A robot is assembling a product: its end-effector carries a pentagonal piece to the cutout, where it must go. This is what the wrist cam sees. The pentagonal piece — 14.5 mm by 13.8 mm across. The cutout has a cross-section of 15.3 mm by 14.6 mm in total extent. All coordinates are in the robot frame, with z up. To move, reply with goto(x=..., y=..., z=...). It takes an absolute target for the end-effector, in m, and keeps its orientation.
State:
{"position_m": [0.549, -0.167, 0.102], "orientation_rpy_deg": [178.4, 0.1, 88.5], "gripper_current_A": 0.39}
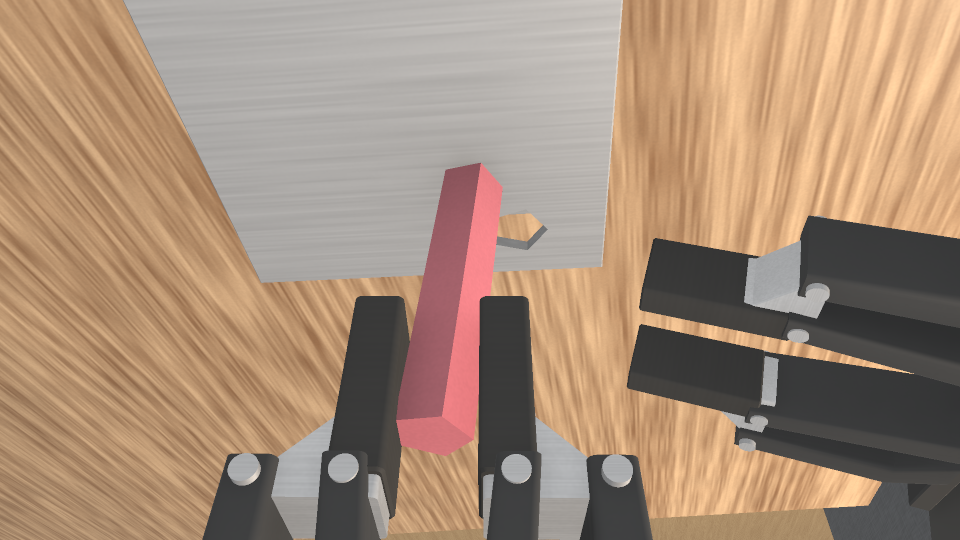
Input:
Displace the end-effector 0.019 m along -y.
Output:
goto(x=0.549, y=-0.186, z=0.102)
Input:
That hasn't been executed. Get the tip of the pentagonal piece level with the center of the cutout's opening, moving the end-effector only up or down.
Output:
goto(x=0.549, y=-0.167, z=0.100)
